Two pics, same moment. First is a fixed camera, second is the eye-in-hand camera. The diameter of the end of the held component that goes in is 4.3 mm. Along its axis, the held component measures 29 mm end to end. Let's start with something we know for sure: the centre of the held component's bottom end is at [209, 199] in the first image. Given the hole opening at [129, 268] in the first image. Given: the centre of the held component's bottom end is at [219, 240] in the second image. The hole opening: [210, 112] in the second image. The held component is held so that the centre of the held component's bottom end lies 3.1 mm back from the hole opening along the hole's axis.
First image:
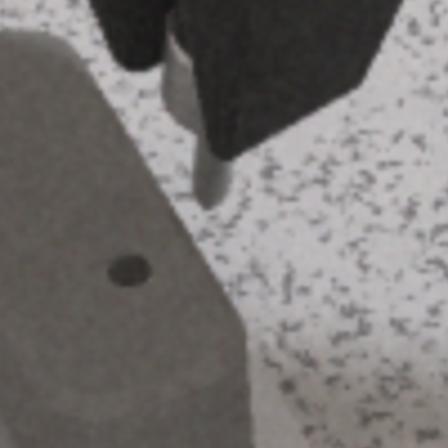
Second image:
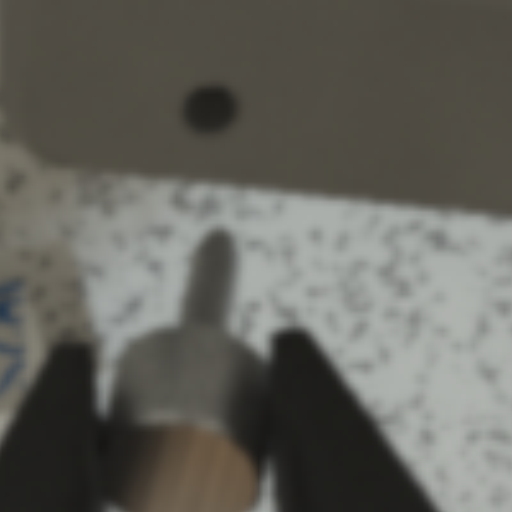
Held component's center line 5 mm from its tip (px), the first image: [212, 171]
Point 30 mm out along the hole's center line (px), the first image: [104, 54]
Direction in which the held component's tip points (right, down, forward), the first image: [-0.04, 0.50, 0.87]
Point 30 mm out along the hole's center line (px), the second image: [257, 345]
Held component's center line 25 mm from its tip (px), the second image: [184, 443]
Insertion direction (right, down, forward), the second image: [-0.11, -0.58, 0.81]
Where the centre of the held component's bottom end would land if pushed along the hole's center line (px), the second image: [215, 219]
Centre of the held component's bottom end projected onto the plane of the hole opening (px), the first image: [210, 220]
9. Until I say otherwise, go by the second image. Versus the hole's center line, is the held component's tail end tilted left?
Yes
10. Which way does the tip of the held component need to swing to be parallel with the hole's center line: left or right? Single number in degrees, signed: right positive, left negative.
-12
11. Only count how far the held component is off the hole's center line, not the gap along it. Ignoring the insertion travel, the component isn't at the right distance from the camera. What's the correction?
Bring it closer to the camera.
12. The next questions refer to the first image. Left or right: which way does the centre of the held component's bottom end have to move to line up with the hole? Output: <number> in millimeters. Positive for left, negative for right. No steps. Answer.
9.2
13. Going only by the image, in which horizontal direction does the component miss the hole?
Rightward
